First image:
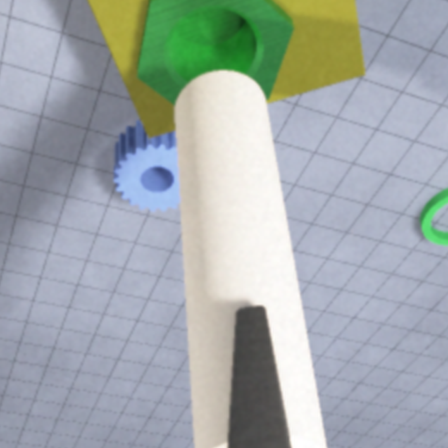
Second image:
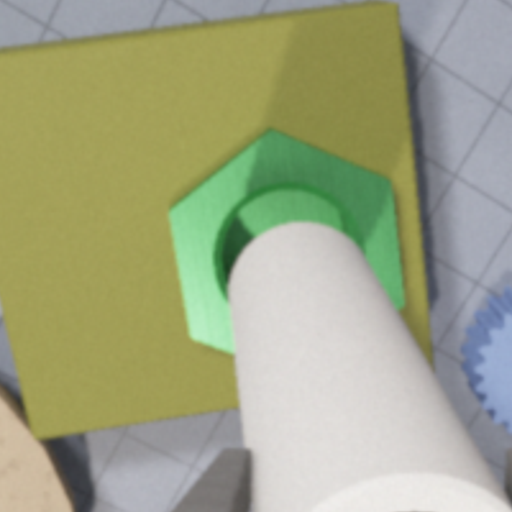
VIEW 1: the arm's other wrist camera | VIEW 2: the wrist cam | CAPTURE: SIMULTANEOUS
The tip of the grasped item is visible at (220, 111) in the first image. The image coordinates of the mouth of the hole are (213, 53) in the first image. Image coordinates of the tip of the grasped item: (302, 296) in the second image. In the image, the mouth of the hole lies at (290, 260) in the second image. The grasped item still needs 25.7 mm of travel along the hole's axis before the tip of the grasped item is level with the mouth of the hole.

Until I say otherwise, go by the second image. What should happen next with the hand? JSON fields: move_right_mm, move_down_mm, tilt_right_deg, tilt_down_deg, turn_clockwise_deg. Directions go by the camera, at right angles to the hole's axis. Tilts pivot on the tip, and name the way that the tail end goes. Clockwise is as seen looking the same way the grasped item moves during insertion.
{"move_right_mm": 0.0, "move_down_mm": 0.0, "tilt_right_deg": 0, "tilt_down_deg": 0, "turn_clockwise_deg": 0}
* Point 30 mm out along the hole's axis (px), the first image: (221, 122)
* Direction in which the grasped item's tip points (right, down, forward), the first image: [-0.05, -0.81, 0.58]
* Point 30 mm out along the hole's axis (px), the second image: (305, 303)
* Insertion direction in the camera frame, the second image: [-0.15, -0.40, 0.91]
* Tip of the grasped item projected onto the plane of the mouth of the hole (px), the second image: (290, 260)
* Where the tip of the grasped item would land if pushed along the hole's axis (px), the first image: (213, 53)
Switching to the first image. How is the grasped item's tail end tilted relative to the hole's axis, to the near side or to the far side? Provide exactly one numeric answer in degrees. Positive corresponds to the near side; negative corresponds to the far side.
0
